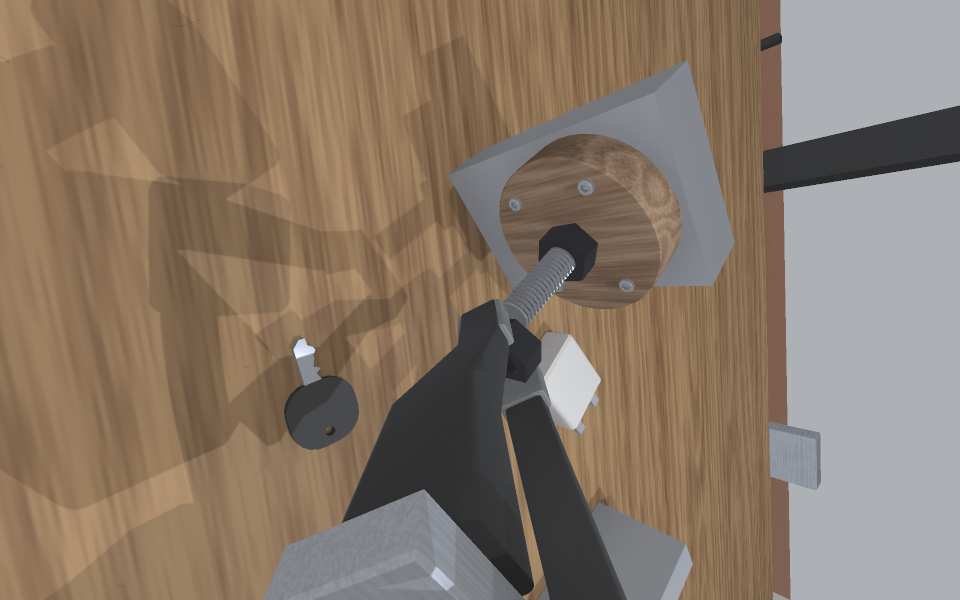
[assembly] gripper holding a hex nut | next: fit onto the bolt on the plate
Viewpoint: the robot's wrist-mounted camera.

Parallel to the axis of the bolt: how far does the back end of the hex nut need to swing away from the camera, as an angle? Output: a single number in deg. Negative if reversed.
-0.8
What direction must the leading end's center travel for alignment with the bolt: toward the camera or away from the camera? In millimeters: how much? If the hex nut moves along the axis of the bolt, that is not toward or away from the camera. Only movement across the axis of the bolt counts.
Toward, 3.0 mm
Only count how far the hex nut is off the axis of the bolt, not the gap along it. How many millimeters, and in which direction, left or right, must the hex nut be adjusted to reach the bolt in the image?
6.0 mm, left
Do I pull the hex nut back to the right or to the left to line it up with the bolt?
left
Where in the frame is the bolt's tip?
[513, 315]
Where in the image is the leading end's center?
[517, 338]
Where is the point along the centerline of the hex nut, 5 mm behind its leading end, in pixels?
[509, 348]
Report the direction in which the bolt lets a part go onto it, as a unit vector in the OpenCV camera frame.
[0.60, -0.64, 0.48]
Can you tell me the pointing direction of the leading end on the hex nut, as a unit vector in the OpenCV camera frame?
[0.59, -0.66, 0.47]
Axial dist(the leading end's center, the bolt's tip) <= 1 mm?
No
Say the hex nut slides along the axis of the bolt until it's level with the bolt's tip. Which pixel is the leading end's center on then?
[523, 330]
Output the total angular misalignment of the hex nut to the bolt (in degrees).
1.4 degrees
